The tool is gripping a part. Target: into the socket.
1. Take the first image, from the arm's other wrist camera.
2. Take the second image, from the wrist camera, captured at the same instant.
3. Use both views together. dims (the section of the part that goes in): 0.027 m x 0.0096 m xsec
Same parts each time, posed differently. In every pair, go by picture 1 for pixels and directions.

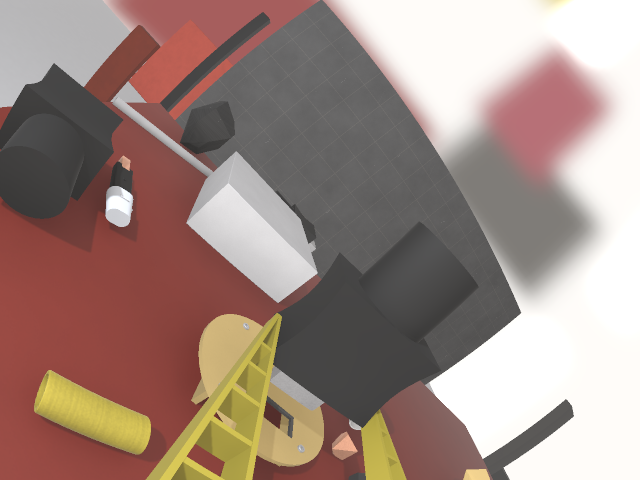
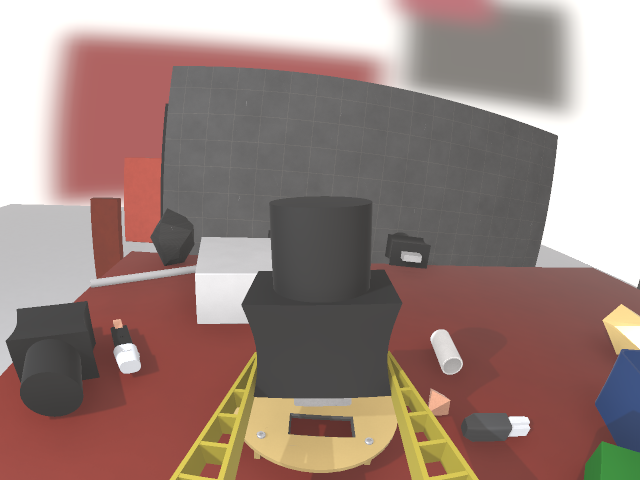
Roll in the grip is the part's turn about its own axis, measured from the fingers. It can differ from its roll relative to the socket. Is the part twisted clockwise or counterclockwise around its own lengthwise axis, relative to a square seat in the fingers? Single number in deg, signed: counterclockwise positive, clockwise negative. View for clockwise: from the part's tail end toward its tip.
0
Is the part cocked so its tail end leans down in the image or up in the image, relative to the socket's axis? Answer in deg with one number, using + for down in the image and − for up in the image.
-5
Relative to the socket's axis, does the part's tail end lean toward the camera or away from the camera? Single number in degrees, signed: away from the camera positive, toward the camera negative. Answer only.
-3
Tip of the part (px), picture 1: [291, 390]
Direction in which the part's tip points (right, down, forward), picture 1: [-0.70, 0.69, 0.18]
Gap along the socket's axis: 14.2 mm

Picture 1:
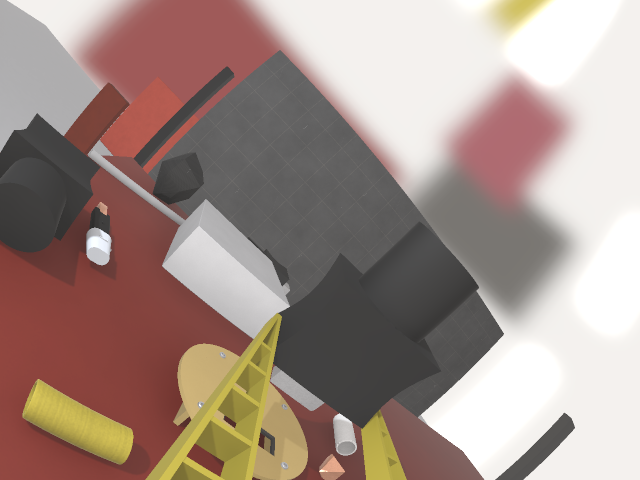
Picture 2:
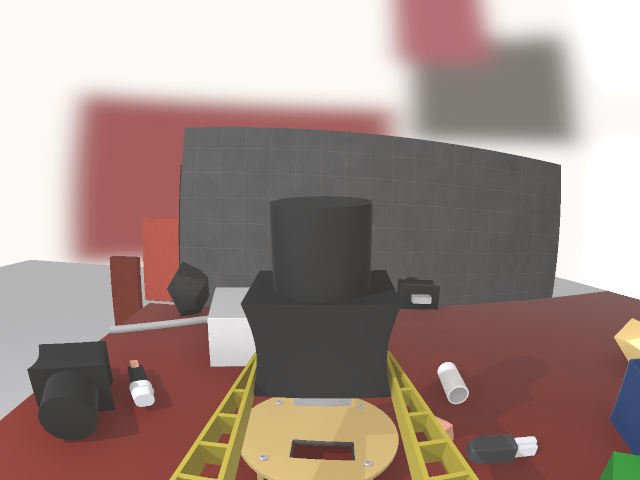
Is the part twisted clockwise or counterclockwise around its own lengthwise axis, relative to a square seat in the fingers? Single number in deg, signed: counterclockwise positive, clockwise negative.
-1
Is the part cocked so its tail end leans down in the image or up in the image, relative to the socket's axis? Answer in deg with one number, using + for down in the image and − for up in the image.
+2
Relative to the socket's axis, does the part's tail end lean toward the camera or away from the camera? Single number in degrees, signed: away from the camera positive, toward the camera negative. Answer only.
-10
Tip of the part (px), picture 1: [291, 390]
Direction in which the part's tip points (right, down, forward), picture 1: [-0.70, 0.69, 0.18]
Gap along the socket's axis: 30.3 mm

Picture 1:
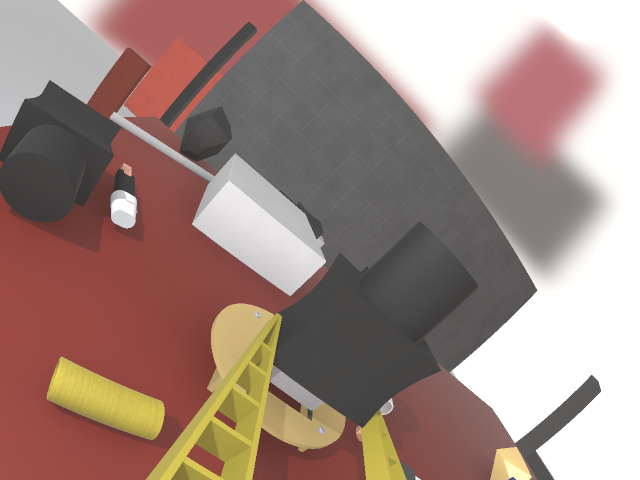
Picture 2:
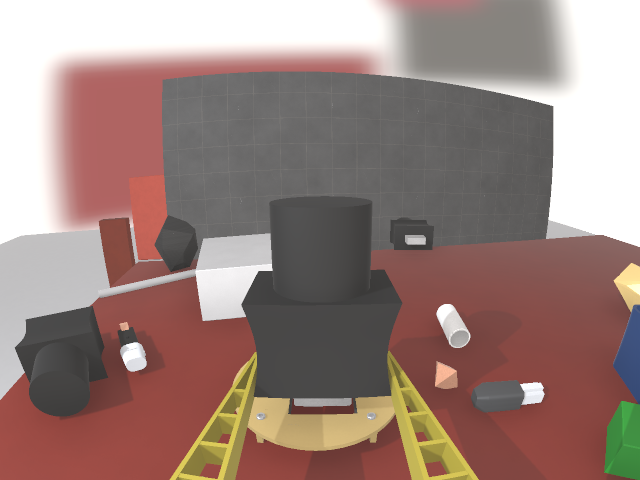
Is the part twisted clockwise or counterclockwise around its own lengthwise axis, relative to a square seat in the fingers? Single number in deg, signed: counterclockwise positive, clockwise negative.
0
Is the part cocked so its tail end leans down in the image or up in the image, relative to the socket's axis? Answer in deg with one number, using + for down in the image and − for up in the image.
0
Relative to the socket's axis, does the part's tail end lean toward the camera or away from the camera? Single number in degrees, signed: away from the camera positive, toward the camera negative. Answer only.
0
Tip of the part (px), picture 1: [291, 390]
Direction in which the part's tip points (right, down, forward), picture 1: [-0.70, 0.69, 0.18]
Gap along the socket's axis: 2.6 mm

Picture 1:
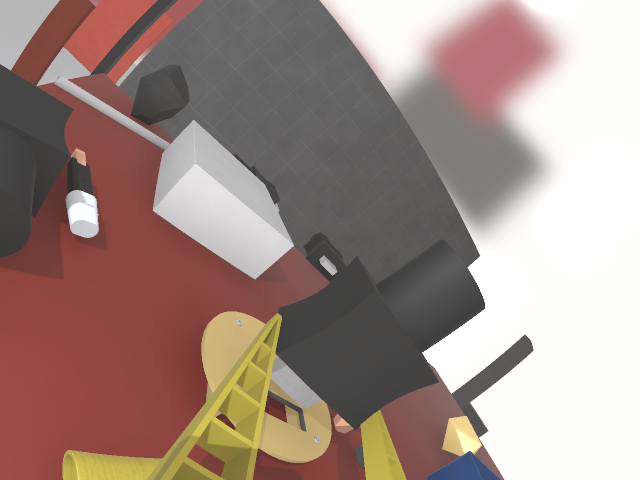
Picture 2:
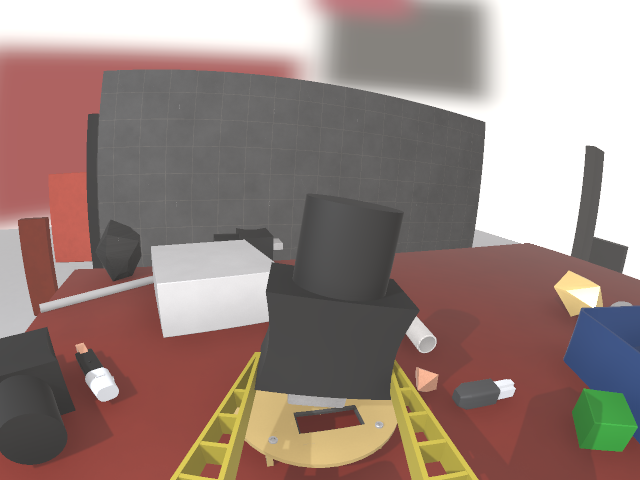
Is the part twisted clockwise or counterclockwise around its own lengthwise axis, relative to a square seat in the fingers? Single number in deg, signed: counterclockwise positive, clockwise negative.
+5
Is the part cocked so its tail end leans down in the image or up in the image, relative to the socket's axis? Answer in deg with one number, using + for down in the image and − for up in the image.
+5
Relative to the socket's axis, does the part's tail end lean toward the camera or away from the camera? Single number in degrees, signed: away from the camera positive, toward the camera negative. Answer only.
+4
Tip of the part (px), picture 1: [286, 387]
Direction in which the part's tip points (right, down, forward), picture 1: [-0.82, 0.56, 0.10]
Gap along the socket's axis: 9.9 mm
